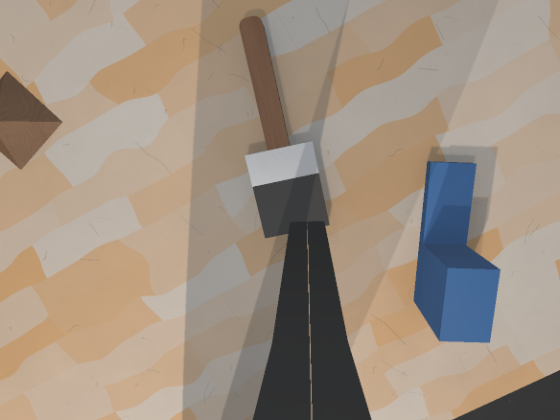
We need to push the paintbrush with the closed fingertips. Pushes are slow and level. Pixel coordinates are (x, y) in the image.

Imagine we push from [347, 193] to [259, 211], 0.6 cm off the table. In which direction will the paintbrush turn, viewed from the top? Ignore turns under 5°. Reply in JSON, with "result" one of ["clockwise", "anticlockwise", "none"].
{"result": "clockwise"}
